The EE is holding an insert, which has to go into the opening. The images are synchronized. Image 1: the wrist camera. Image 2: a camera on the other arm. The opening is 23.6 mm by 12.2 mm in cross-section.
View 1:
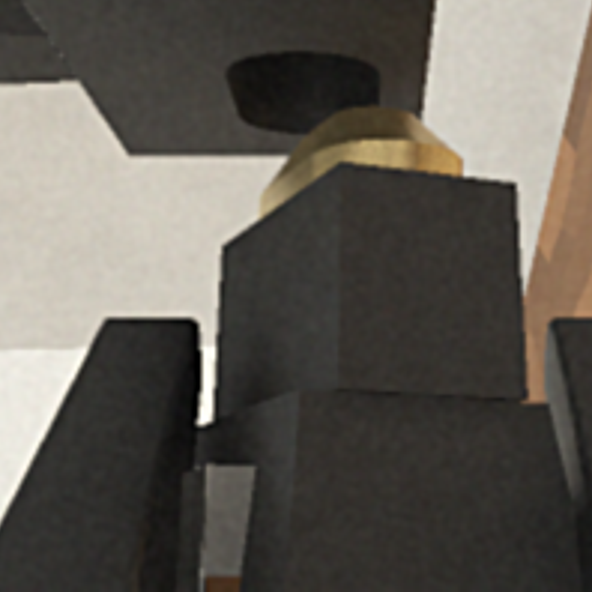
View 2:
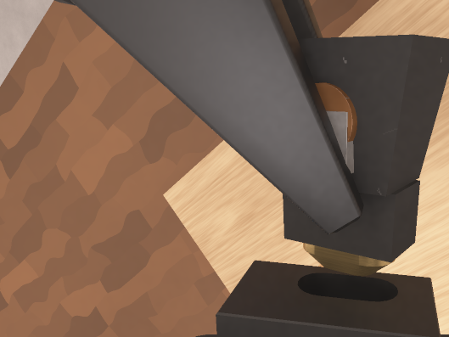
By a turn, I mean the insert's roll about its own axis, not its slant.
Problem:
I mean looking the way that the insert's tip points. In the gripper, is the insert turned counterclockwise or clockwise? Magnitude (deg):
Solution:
Clockwise, 23.1°
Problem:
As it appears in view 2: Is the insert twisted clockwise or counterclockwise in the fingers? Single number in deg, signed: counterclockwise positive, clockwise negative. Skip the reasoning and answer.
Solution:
-23.1
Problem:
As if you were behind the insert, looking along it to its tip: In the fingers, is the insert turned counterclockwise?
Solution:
No
